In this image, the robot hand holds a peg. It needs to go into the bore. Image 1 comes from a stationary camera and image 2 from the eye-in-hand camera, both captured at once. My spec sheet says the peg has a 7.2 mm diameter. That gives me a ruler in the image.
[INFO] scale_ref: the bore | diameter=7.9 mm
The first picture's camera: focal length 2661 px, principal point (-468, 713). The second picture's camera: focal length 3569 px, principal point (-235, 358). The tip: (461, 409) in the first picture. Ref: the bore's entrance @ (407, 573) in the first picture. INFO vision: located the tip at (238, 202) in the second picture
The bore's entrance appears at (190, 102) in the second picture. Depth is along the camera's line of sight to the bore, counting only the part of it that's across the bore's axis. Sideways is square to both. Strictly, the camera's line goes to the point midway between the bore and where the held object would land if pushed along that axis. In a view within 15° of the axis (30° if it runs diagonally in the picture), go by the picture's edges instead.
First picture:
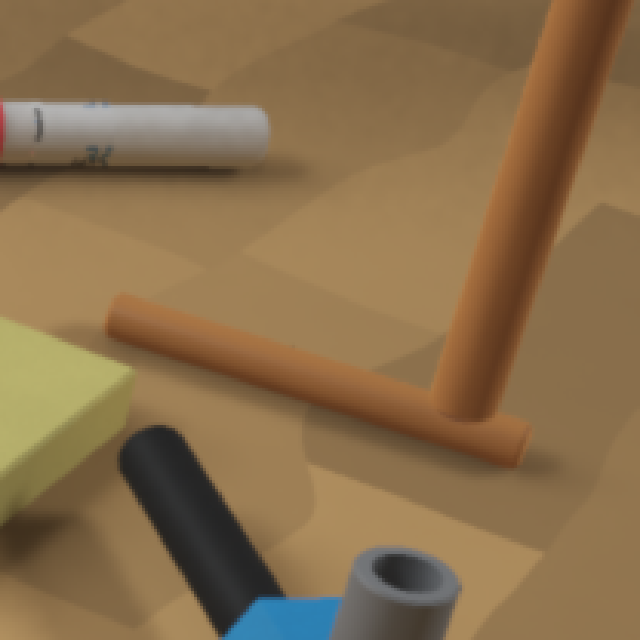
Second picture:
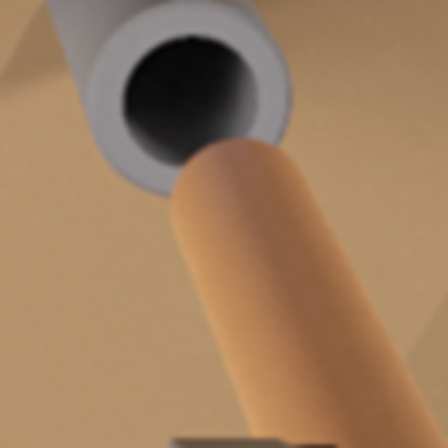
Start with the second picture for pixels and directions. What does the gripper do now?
It's lined up and straight, so guide it straight in.
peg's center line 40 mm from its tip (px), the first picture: (576, 52)
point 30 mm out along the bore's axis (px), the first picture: (484, 333)
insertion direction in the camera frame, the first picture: [-0.07, 0.80, 0.60]
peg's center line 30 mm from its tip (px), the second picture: (324, 389)
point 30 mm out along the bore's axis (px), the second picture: (258, 252)
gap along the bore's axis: 20.9 mm
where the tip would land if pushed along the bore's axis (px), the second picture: (192, 101)
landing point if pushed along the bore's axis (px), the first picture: (408, 573)
